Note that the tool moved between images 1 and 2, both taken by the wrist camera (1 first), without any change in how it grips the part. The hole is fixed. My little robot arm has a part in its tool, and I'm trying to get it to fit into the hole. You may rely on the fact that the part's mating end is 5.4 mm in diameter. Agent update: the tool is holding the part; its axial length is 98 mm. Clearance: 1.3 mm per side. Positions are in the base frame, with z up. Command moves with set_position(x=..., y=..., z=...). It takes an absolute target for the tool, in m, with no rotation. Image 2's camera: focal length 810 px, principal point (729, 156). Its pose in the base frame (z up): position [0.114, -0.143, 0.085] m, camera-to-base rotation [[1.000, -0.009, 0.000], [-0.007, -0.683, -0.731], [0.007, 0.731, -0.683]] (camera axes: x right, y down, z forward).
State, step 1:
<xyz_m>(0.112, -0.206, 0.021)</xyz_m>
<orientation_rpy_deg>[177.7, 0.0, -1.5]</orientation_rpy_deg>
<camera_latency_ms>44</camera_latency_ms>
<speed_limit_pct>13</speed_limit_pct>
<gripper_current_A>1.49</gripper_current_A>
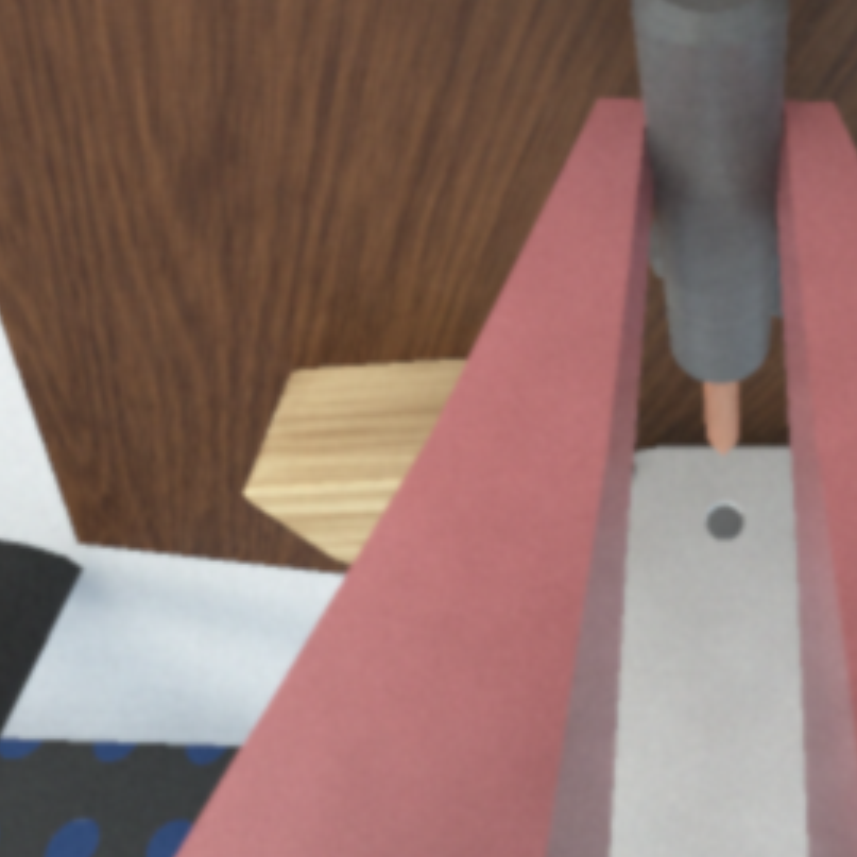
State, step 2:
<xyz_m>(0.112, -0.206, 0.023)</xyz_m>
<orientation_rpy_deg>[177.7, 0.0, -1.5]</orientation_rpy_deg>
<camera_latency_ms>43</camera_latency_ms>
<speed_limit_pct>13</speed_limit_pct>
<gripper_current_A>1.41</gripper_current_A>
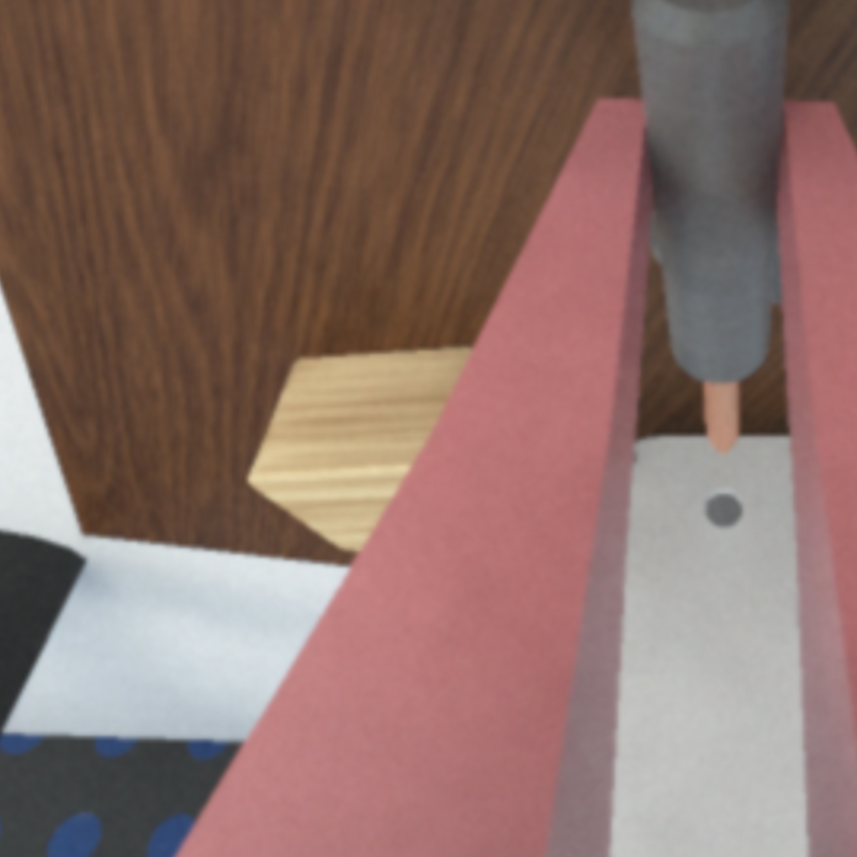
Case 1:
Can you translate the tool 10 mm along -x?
set_position(x=0.102, y=-0.206, z=0.023)

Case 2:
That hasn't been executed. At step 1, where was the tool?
(0.112, -0.206, 0.021)

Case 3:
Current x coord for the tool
0.112

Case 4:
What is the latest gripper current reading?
1.41 A
